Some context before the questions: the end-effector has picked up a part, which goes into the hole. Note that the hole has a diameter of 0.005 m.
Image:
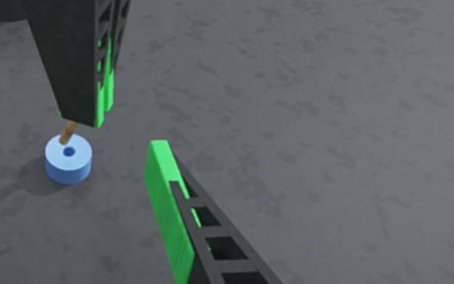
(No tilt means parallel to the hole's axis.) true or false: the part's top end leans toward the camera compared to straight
true
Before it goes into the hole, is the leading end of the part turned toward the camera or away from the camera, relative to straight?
away
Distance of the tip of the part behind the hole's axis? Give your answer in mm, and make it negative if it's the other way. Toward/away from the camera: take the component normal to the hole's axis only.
-1
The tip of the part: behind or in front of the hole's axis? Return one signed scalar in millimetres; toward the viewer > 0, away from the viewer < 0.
1
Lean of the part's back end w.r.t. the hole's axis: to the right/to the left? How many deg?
18° right
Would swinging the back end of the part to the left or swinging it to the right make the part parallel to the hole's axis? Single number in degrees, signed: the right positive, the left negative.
-18
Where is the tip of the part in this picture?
(63, 141)
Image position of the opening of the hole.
(68, 151)
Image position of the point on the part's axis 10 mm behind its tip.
(71, 127)
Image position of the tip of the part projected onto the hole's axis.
(68, 139)
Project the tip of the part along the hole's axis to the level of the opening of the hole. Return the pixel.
(62, 152)
